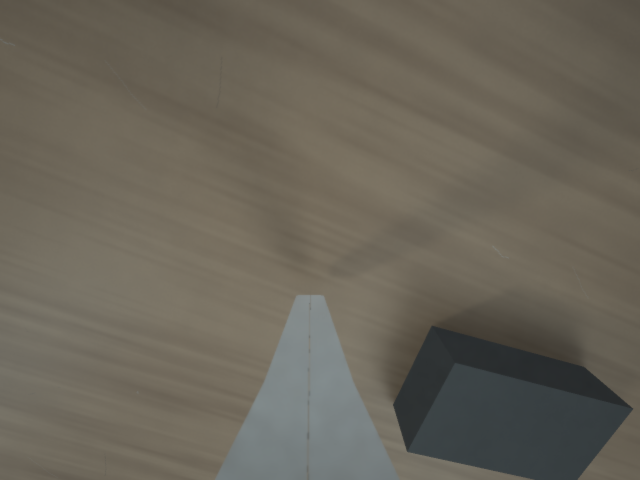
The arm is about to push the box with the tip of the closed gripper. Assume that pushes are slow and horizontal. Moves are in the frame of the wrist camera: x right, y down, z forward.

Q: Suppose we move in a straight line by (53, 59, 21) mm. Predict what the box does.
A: It slides, and turns counterclockwise by about 25° (seen from above).
